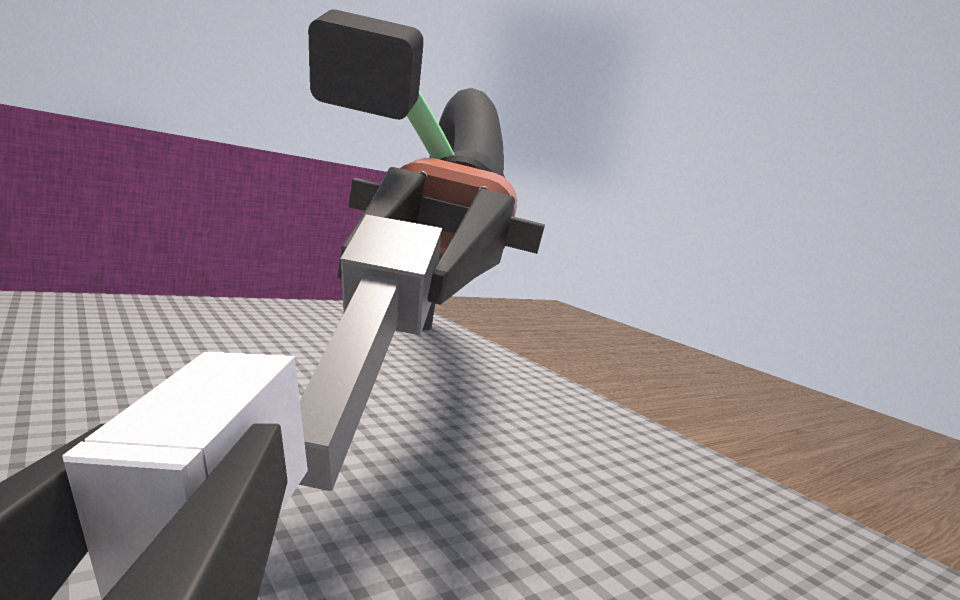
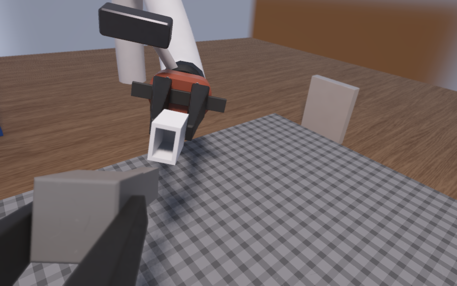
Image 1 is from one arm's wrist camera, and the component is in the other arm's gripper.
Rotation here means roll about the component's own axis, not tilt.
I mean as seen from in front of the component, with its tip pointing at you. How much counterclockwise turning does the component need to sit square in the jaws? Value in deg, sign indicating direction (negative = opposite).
-3
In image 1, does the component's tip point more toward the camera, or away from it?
Toward
